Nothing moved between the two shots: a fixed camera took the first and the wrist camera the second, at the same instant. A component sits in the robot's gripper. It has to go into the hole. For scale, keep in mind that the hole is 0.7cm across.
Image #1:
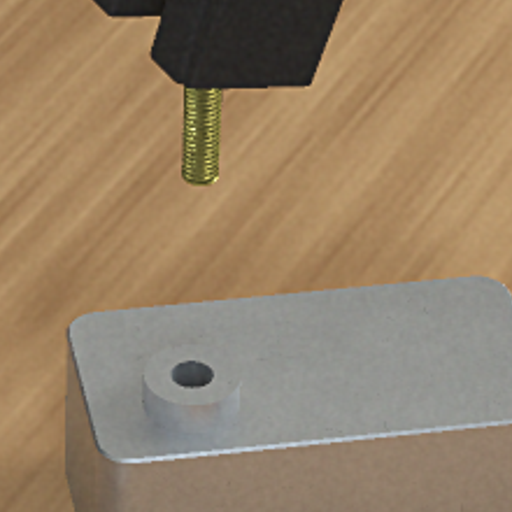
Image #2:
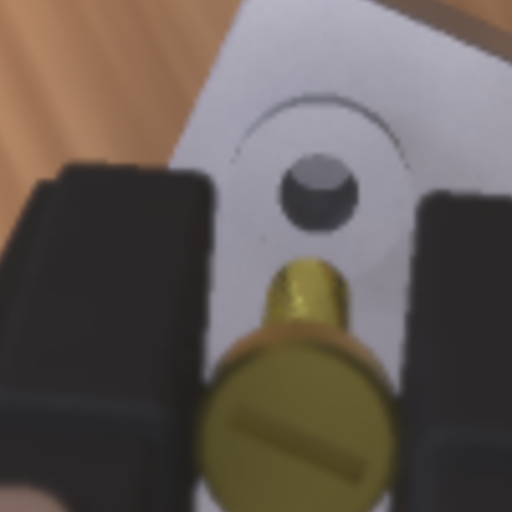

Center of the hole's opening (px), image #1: x=192, y=374
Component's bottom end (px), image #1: x=200, y=176
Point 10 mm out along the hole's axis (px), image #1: x=193, y=326
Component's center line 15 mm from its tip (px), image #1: x=202, y=97
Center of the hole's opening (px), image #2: x=318, y=194
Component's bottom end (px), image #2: x=308, y=297
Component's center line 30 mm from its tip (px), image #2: x=299, y=416
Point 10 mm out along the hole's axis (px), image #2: x=317, y=215
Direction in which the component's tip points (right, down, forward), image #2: [0.02, 0.00, 1.00]
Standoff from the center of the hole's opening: 40 mm
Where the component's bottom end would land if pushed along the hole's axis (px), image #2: x=316, y=195
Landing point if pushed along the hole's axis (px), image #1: x=193, y=374
